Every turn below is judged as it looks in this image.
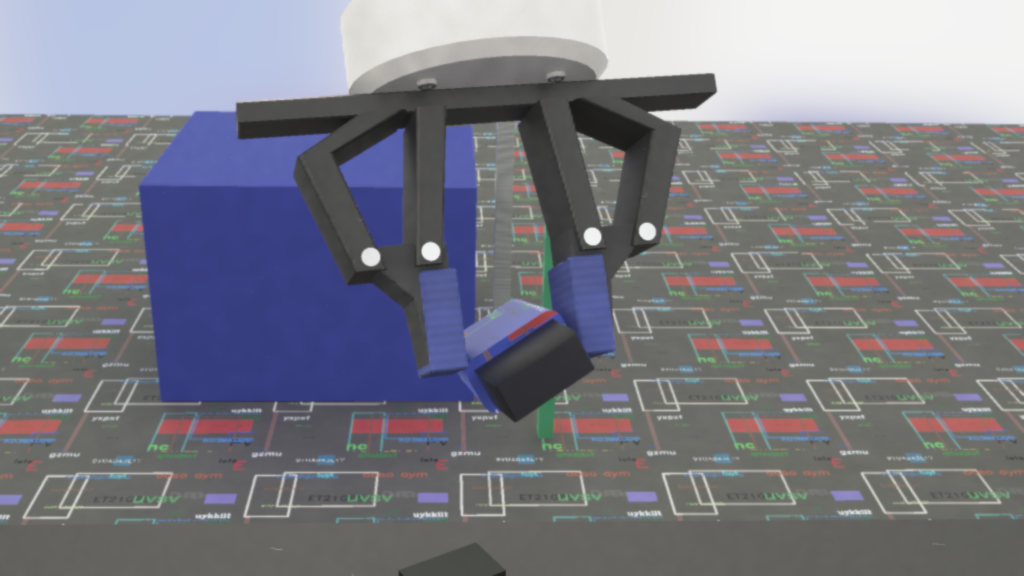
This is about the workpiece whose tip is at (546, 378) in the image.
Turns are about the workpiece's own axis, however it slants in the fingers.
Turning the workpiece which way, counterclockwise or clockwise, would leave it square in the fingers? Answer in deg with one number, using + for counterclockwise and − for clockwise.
-26

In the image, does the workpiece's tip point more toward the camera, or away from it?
toward

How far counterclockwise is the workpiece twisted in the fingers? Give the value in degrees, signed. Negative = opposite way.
+26
